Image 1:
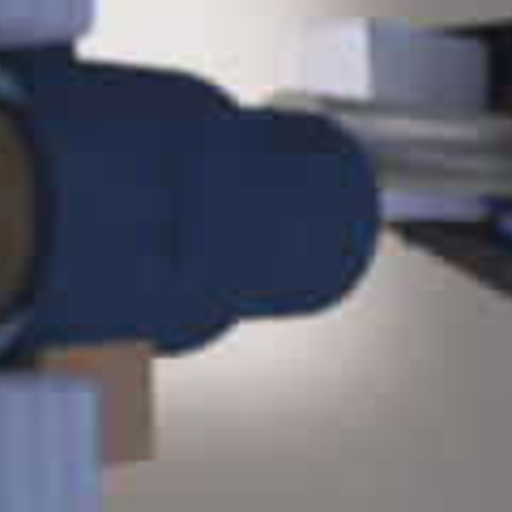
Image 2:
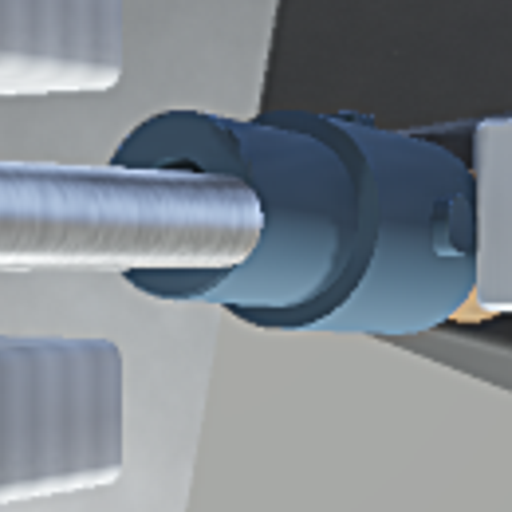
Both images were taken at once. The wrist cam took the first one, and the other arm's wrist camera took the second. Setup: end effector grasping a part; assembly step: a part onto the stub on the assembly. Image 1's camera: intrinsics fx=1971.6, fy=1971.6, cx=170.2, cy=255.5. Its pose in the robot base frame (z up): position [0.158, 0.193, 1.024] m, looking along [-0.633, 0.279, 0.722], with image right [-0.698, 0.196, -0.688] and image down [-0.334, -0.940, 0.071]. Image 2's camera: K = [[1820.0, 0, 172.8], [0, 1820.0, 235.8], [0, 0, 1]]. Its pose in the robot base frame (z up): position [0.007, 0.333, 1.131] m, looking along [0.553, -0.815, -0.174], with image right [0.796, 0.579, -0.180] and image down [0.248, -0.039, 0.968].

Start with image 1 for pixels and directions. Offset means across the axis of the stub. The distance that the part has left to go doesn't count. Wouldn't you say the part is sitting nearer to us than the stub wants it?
Yes
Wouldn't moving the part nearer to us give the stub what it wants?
No
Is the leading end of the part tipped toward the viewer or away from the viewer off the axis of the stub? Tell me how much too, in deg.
3° toward
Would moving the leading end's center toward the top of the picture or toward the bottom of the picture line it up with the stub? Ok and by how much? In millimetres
4.9 mm up
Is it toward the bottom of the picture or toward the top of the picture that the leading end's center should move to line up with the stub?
up
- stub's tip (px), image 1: (288, 136)
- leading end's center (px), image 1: (293, 214)
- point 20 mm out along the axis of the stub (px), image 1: (112, 120)
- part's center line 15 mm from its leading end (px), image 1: (151, 212)
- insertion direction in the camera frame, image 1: [0.53, -0.01, 0.85]
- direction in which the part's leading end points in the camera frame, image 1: [0.58, -0.01, 0.81]
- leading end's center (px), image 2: (173, 204)
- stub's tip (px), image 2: (221, 220)
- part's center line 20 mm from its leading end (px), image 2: (318, 224)
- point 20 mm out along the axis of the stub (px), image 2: (366, 223)
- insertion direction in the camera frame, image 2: [-0.56, 0.00, -0.83]
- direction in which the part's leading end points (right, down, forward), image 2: [-0.56, -0.06, -0.83]
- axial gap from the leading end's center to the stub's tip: 1.7 mm
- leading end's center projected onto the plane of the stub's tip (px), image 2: (159, 203)
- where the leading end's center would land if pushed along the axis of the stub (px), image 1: (306, 214)
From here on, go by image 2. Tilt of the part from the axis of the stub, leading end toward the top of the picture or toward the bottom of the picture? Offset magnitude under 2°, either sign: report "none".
up
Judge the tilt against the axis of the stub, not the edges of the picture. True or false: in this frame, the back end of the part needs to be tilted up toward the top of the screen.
True
